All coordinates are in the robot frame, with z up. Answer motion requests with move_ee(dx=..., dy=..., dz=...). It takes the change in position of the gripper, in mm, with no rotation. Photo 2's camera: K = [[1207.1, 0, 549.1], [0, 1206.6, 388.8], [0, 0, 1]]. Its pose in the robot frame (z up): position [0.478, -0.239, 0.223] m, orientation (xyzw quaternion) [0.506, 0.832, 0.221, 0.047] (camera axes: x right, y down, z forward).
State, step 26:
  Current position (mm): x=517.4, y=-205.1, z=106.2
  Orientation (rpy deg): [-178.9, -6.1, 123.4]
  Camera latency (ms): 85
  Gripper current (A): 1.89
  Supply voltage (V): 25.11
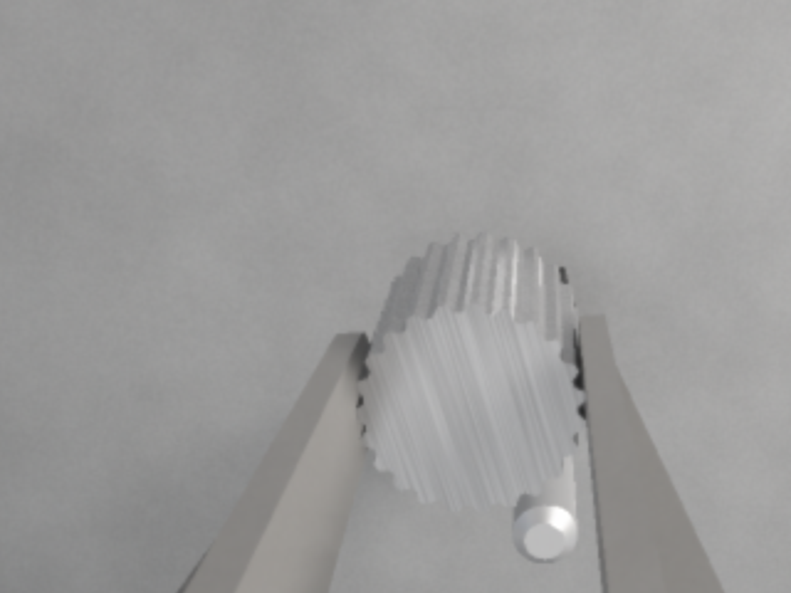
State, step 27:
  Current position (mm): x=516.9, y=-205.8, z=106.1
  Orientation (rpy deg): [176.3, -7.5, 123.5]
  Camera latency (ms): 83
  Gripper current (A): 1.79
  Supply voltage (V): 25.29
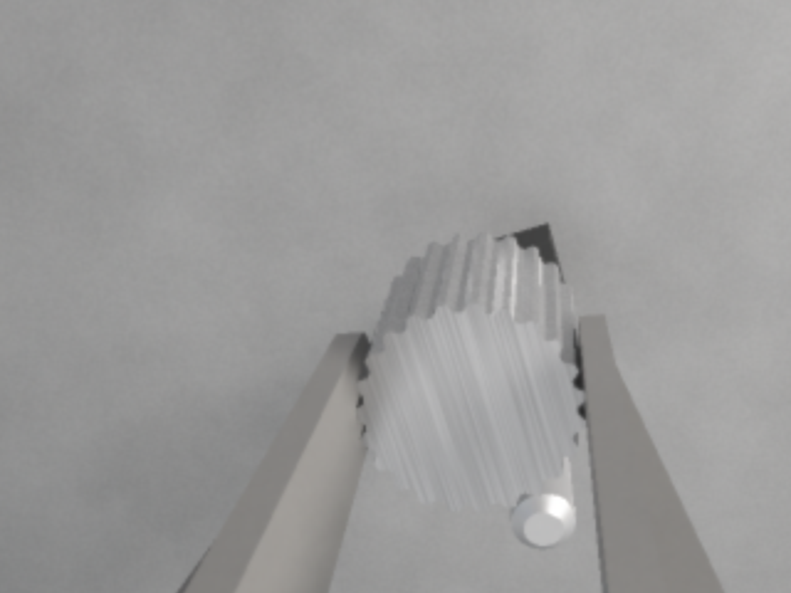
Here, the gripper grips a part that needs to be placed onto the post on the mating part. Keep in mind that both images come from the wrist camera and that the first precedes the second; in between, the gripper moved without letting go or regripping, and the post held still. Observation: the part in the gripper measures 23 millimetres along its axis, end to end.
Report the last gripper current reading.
1.79 A
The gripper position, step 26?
x=517.4, y=-205.1, z=106.2
